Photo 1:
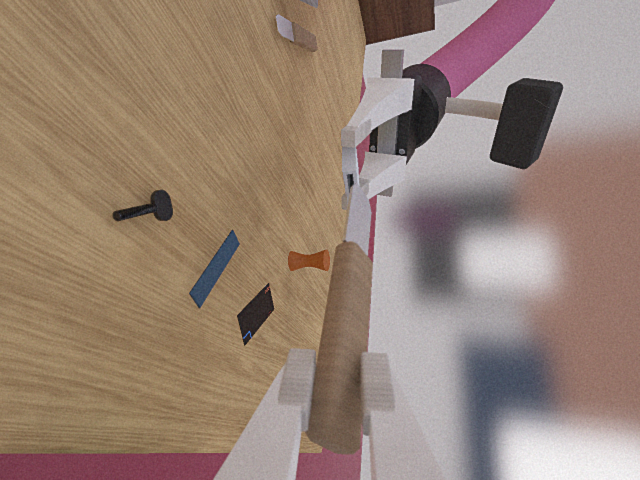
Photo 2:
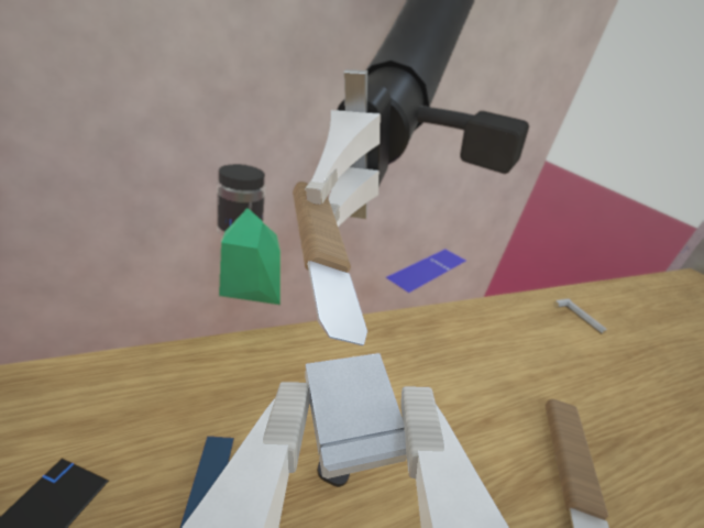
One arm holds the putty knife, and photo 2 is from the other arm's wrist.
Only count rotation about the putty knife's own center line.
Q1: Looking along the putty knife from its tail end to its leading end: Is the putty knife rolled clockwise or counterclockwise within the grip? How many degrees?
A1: 32° counterclockwise

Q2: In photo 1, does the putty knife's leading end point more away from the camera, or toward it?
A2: Away

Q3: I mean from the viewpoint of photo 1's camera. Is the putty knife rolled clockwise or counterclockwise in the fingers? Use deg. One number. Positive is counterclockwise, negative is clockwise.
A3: 32
